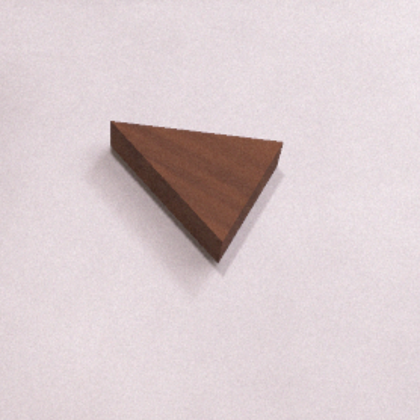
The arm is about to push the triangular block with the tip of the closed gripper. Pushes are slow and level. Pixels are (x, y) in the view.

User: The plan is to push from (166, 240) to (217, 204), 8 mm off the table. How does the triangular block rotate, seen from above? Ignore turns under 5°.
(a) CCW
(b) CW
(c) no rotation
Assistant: a
